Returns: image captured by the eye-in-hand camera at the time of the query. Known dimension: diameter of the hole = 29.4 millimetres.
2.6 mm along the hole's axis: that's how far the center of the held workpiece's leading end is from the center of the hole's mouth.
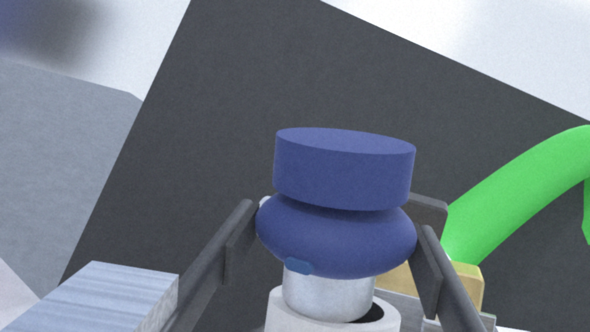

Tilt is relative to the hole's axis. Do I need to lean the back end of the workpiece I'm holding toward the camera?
No.

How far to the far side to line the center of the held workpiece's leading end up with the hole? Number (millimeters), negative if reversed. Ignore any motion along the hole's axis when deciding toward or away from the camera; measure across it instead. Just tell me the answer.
4.7

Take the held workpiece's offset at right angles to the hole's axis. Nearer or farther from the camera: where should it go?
farther

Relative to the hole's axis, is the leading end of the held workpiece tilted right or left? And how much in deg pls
1° right

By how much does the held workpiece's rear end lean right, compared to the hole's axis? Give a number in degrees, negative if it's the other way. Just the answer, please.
-1

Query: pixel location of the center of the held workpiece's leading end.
(326, 298)

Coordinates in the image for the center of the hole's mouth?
(334, 303)

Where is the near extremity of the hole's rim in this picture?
(332, 321)

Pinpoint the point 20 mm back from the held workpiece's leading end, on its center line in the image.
(334, 232)

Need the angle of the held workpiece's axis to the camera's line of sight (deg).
61

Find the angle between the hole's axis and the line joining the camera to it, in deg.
72

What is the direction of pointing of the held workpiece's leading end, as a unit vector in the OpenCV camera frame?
[-0.09, 0.97, 0.23]

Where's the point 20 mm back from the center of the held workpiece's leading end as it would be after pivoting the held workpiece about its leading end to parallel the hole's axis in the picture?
(336, 228)

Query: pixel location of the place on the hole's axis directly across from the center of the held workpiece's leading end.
(335, 294)

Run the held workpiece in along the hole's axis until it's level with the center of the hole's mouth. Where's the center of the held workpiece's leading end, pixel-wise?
(325, 307)
